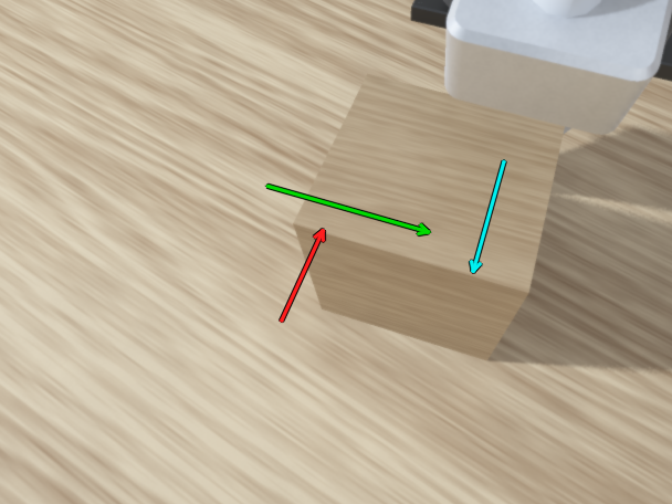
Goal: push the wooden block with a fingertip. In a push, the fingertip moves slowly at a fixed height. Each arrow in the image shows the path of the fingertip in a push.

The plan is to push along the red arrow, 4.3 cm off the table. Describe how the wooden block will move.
It slides, and turns clockwise by about 15° (seen from above).
